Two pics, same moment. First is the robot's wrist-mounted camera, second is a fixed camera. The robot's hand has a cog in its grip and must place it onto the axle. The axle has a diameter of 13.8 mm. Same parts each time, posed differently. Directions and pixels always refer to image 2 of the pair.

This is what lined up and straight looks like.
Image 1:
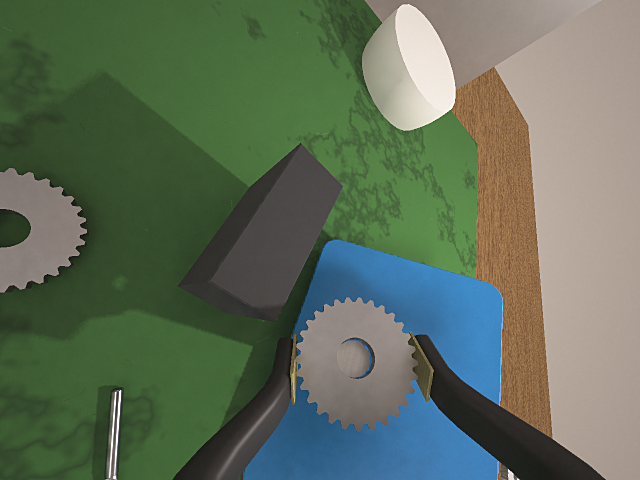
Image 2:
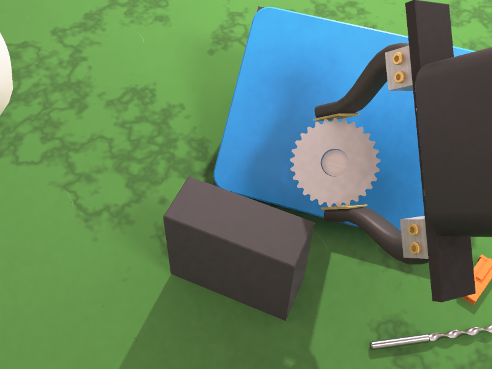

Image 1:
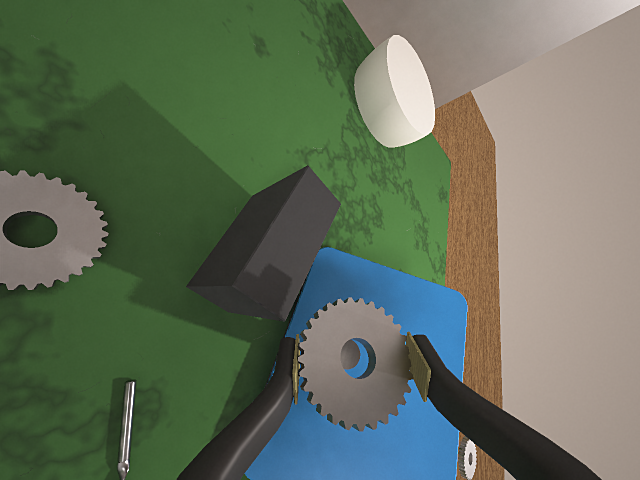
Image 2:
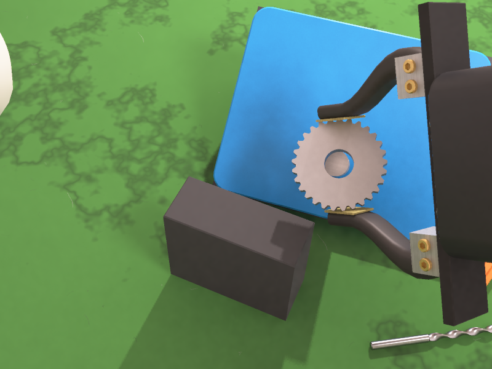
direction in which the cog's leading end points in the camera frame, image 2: [0.18, 0.13, 0.97]
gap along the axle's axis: 21.0 mm
